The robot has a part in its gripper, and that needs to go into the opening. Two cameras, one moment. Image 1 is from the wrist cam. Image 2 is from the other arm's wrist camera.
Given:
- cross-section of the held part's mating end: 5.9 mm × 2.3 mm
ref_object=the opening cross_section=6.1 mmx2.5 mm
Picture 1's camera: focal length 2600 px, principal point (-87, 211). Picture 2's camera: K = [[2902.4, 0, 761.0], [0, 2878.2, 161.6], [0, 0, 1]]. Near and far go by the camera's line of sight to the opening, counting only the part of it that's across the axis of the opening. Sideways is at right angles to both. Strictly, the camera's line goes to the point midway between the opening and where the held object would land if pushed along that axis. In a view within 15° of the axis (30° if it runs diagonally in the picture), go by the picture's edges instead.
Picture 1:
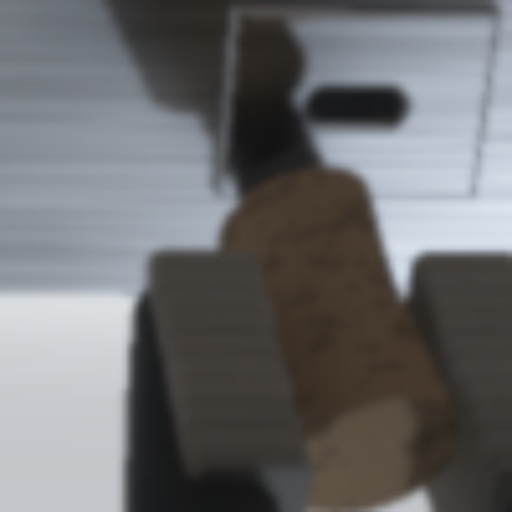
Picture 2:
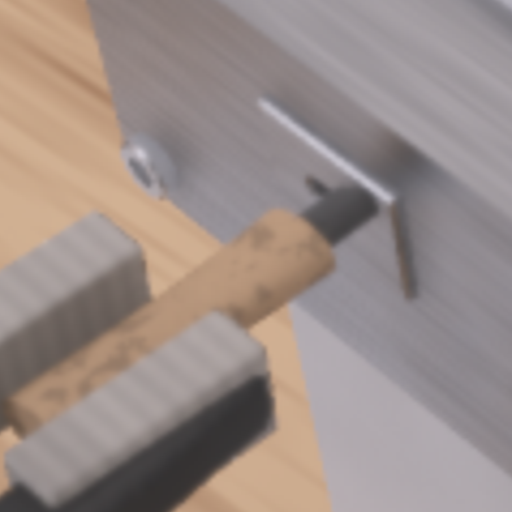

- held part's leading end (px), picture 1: (278, 173)
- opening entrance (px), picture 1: (356, 107)
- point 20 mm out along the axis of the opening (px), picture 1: (420, 264)
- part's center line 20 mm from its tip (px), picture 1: (333, 336)
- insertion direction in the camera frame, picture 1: [-0.03, -0.47, 0.88]
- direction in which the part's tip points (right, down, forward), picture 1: [-0.03, -0.47, 0.88]
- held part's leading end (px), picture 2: (358, 199)
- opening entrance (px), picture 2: (332, 202)
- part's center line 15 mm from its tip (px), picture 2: (214, 304)
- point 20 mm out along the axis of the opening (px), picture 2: (141, 340)
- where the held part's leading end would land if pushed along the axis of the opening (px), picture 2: (363, 196)
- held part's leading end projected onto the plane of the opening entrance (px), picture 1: (277, 169)

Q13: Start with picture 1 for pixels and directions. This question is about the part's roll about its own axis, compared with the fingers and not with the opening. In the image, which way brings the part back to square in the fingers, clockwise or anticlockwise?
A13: clockwise

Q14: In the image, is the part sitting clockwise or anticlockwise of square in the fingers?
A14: anticlockwise

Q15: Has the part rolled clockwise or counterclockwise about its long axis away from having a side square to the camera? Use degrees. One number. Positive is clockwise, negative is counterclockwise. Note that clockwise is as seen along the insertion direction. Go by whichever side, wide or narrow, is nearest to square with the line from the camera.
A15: -8

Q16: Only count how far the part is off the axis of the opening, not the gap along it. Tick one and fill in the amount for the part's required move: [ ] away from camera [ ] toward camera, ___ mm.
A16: Toward camera, 2.2 mm

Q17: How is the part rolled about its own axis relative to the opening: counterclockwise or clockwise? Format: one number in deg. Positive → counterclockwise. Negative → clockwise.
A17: 29

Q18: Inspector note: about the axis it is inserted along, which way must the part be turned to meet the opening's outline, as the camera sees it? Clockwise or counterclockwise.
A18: clockwise
